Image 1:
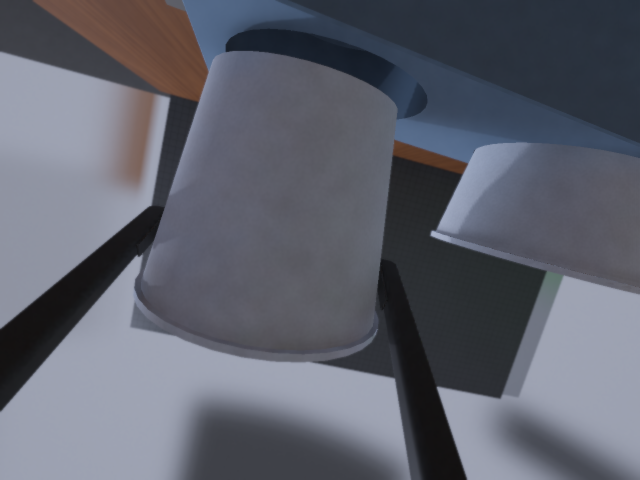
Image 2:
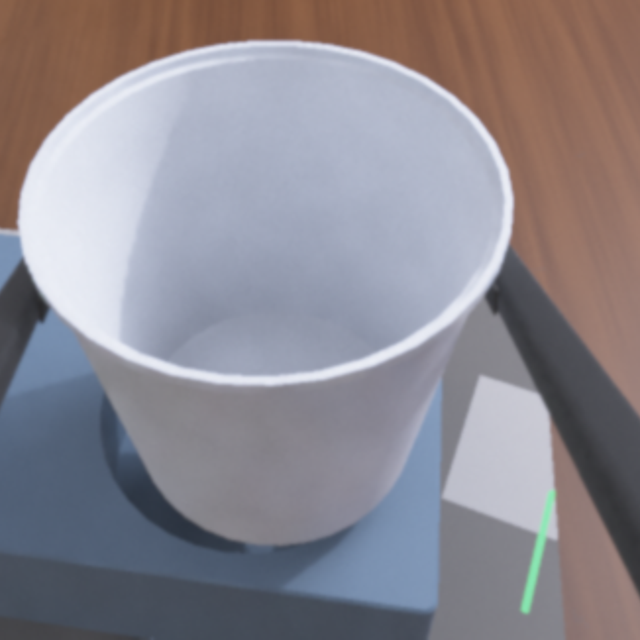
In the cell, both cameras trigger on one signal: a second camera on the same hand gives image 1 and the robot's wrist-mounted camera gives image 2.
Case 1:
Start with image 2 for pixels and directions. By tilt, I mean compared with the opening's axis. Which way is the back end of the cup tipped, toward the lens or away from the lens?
Away from the lens

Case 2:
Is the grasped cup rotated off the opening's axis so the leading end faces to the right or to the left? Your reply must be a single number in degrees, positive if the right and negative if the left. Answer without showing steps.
1

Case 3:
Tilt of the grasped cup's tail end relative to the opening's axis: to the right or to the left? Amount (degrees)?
left, 1°

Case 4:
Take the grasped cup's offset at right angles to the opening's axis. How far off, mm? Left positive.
-4.9 mm

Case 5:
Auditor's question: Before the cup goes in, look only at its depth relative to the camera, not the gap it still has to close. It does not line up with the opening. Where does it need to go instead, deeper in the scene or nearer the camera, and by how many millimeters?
Deeper in the scene, 5.4 mm
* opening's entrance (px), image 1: (326, 86)
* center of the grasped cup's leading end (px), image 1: (307, 94)
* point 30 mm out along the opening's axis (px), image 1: (303, 183)
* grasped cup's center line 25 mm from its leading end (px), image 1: (288, 180)
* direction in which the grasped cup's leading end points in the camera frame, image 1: [0.23, -0.96, -0.17]
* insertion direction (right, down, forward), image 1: [0.24, -0.96, -0.14]
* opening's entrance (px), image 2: (249, 407)
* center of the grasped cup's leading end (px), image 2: (274, 415)
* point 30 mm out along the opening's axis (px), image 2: (245, 315)
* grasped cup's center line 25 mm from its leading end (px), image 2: (270, 334)
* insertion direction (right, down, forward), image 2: [0.03, 0.72, 0.69]
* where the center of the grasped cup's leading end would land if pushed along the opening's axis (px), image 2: (274, 430)
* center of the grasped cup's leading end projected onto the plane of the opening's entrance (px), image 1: (311, 75)

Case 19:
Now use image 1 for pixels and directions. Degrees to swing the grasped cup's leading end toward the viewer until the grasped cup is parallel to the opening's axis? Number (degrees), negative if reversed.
-2

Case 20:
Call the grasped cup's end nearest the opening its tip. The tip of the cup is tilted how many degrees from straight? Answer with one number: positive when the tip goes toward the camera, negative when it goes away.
+2°
